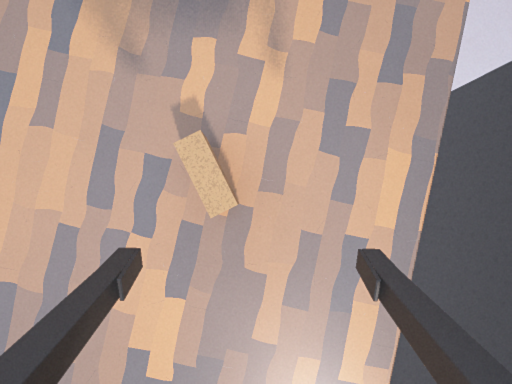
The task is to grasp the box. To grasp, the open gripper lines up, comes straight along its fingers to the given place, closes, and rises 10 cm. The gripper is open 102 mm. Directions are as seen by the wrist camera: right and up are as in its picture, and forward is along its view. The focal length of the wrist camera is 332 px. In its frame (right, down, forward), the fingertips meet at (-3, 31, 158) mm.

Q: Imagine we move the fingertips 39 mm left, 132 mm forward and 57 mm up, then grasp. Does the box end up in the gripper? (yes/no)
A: yes

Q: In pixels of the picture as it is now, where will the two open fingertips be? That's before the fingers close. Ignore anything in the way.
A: (149, 161) and (266, 162)

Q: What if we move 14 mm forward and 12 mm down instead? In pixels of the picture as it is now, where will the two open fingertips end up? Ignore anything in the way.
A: (150, 276) and (347, 276)

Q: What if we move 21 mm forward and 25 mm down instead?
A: (154, 296) and (344, 296)
